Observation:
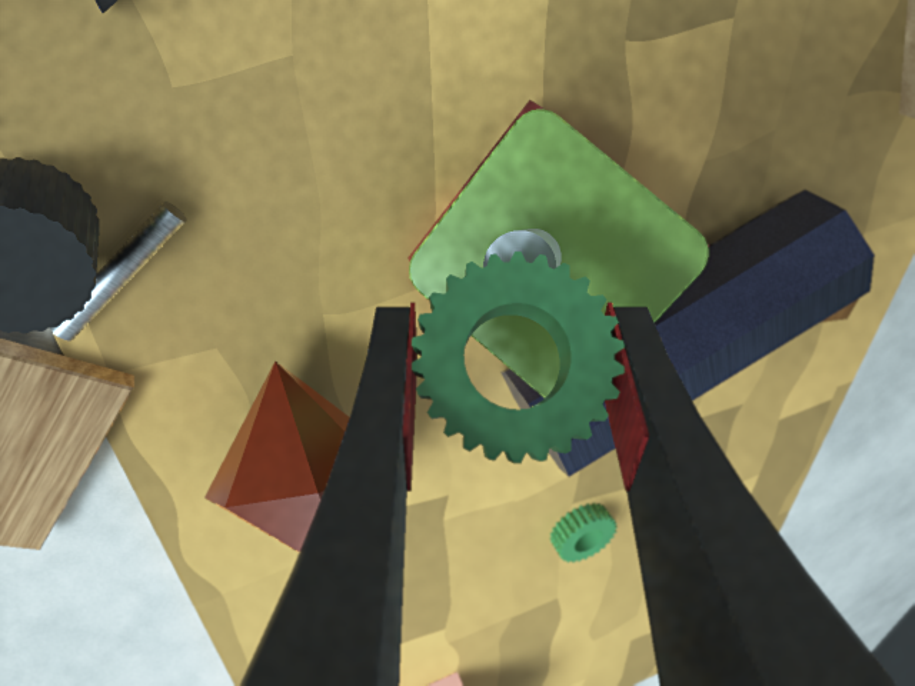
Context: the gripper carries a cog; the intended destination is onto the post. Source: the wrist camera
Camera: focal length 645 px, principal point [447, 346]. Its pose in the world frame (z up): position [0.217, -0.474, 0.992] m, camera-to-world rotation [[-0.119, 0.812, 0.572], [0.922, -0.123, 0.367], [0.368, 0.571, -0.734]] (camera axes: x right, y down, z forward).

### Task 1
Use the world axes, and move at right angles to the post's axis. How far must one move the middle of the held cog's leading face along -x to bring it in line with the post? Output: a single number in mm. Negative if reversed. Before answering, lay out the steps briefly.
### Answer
Move right ≈ -0.5 mm, along [-0.20, 0.83, 0.52]
Move down in the image ≈ -12.5 mm, along [0.91, -0.05, 0.42]
x: -0.5 × -0.2 + -12.5 × 0.91 = -11.3 mm
Final answer: 11.3
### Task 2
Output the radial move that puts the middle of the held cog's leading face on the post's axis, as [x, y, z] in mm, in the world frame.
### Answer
[-11.2, 0.2, -5.5]
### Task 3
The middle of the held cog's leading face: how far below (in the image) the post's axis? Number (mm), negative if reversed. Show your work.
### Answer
Leading end at [511, 362], post at [519, 267]
Gap along the axis ≈ 15.9 mm
Pushed straight on, it lands at [520, 342]
Its miss has a component of 74.8 px down in the image
Scale that way ≈ 6.0 px/mm
Offset = 74.8 / 6.0 = 12.5 mm
Final answer: 12.5
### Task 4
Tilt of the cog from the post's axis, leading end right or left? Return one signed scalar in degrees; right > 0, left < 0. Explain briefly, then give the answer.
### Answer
Leading end at [511, 362]
10 mm back along its center line: [518, 354]
If it were straight, that would be at [503, 378]
The difference has a component of 14.3 px right
At about 7.78 px/mm, that's 14.3 / 7.78 = 1.8 mm
Its tail end leans asin(1.8 / 10) = 10° that way, so its leading end points left
Final answer: -10
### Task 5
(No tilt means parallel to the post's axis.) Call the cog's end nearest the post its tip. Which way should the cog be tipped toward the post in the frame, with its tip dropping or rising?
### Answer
rising
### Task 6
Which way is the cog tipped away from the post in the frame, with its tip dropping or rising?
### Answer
dropping
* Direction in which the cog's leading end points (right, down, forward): [0.00, 0.13, 0.99]
